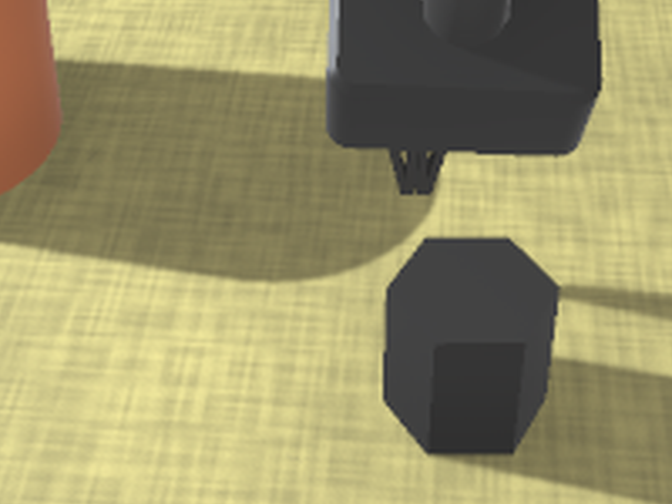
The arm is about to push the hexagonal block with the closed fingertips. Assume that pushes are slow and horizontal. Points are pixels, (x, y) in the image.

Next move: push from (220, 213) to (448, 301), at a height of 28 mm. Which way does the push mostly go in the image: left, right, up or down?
right

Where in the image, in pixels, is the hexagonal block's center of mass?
(468, 345)

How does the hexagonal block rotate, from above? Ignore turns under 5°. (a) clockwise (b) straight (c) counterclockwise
b
